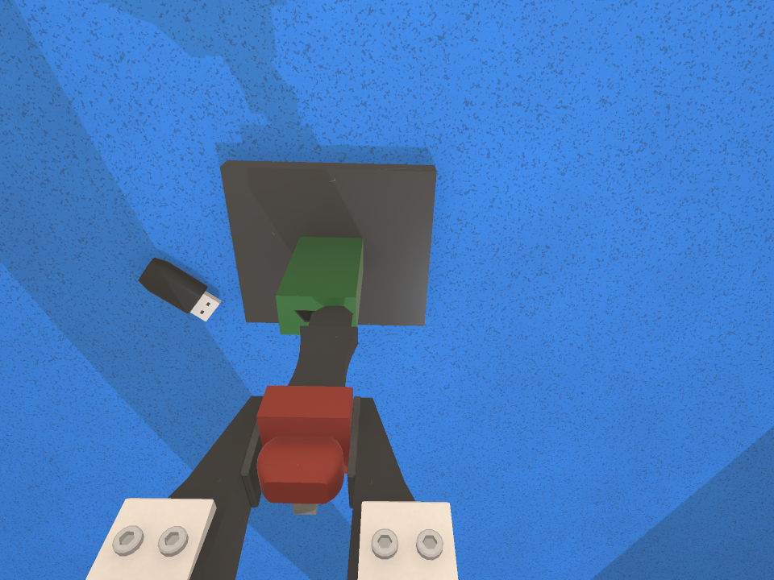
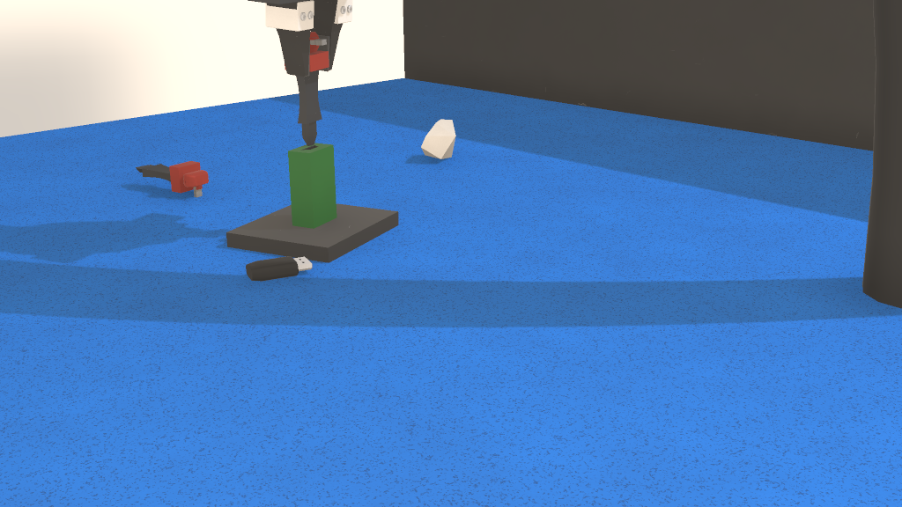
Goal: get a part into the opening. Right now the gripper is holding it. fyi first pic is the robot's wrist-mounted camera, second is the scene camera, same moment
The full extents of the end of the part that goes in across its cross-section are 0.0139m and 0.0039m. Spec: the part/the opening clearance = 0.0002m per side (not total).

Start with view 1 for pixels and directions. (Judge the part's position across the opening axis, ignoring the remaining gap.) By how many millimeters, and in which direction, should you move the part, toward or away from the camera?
5 mm away from the camera

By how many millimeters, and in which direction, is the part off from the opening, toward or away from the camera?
5 mm toward the camera

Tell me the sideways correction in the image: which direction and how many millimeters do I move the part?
Left, 5 mm

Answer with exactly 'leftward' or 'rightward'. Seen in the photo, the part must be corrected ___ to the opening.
leftward

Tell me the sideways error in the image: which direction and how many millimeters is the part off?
Right, 5 mm
